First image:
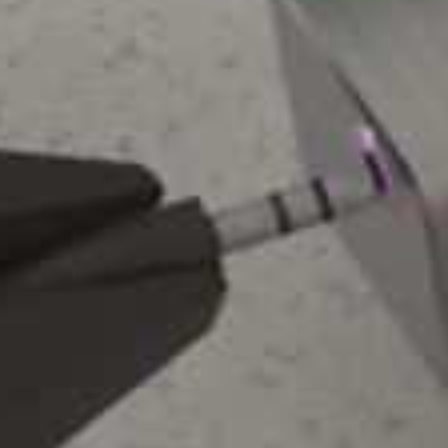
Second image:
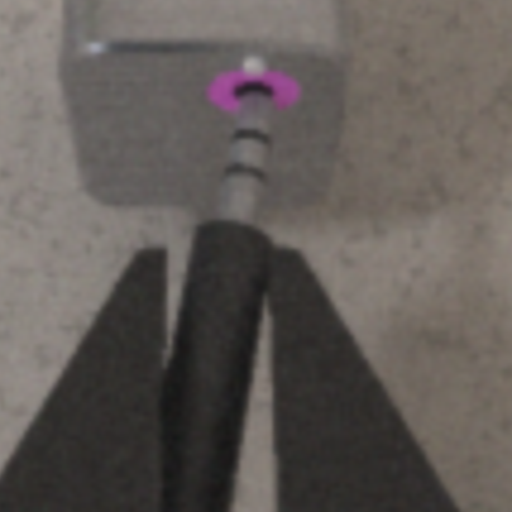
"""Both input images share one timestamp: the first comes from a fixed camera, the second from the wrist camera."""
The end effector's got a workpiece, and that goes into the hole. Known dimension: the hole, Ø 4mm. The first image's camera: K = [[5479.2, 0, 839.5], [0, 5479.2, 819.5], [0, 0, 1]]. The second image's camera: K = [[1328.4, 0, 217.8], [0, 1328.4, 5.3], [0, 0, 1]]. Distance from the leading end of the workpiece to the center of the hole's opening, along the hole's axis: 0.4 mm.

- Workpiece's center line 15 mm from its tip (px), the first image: [197, 241]
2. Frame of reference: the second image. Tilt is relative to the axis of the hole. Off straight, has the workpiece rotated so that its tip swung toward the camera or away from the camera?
Away from the camera
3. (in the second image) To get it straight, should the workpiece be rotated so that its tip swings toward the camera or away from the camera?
Toward the camera
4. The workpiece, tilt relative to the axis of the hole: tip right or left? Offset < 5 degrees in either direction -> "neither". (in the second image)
Right
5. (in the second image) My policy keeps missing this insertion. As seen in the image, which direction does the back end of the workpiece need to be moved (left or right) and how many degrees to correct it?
Right, 9.6 degrees
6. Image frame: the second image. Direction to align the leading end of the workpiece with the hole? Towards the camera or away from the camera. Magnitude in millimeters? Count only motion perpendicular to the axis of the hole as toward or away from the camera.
0.7 mm towards
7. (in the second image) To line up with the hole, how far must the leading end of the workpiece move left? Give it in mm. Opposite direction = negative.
0.4
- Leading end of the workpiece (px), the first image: [376, 182]
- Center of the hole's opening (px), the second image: [253, 91]
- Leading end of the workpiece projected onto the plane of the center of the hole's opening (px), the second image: [258, 95]
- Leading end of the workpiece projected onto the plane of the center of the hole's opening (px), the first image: [380, 180]
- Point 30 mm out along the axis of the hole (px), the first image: [44, 348]
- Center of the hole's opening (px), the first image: [376, 171]
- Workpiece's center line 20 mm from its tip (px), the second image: [221, 305]
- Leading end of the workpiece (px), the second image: [258, 99]
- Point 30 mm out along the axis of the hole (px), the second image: [259, 429]
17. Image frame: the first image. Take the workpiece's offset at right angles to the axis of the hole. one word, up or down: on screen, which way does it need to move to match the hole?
up
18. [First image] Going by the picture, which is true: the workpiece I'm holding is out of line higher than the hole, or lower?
lower
